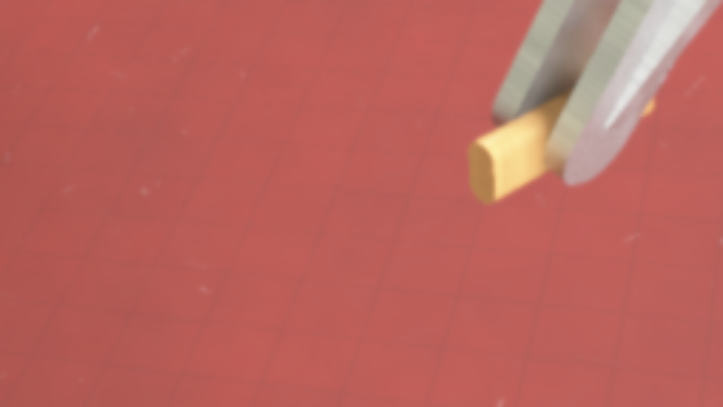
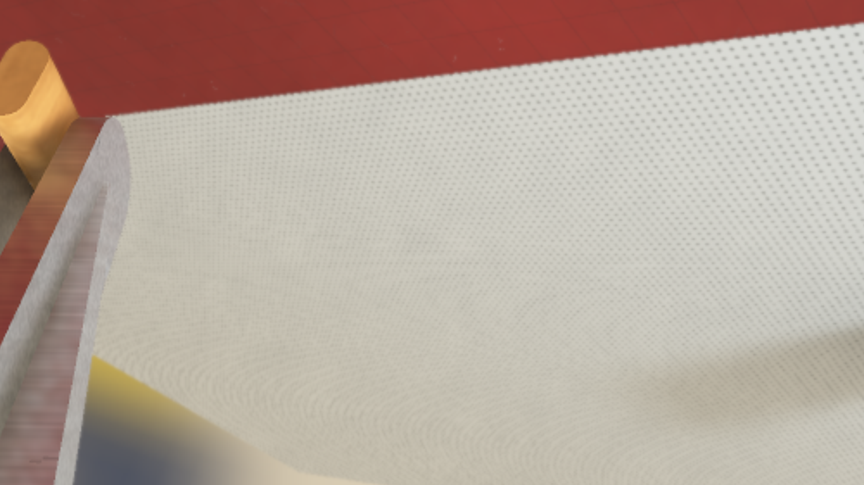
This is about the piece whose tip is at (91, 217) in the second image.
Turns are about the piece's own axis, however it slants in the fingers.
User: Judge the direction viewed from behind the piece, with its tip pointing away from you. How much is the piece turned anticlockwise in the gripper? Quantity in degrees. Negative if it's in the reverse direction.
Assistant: -16
